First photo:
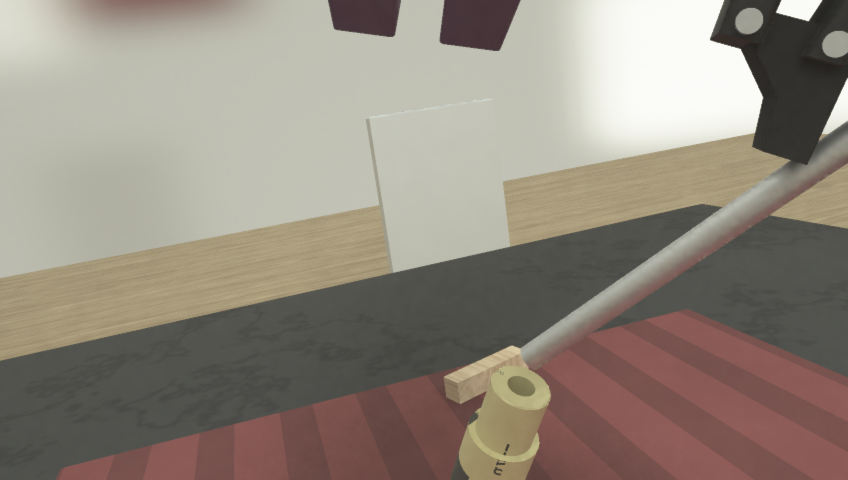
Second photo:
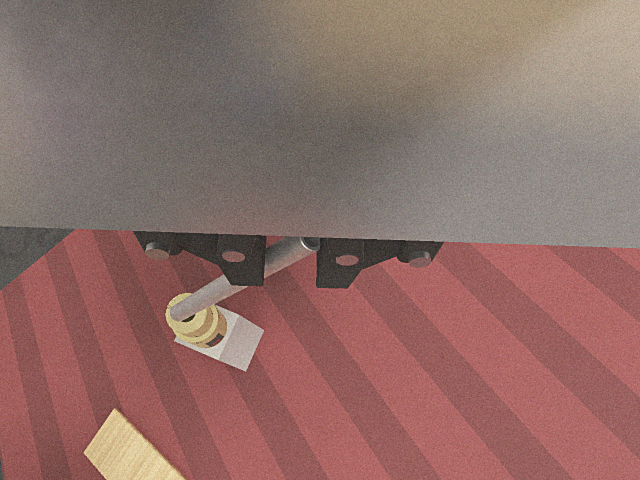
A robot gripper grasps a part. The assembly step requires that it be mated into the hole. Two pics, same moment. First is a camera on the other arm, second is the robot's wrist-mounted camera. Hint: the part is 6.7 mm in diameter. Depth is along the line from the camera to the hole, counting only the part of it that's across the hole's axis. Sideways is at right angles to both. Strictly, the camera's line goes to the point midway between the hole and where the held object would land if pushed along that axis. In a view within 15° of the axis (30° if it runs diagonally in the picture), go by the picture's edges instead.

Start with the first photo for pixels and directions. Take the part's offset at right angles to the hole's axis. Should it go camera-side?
No.
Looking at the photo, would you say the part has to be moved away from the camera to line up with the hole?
Yes
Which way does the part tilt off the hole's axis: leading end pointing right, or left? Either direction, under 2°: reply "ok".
Left
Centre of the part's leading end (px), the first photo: [529, 358]
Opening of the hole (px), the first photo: [521, 386]
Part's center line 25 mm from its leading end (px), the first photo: [606, 306]
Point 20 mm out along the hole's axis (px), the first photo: [543, 328]
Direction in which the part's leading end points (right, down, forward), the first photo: [-0.65, 0.58, 0.49]
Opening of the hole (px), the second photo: [186, 312]
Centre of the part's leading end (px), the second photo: [178, 312]
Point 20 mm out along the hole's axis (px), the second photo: [174, 304]
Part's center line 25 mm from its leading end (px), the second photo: [202, 299]
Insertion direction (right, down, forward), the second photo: [-0.07, 0.30, 0.95]
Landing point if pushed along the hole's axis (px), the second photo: [184, 316]
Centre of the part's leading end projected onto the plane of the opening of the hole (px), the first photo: [518, 388]
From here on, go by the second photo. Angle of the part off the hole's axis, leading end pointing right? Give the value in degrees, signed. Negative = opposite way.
-29.9
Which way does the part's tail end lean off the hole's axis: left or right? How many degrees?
29.9° right
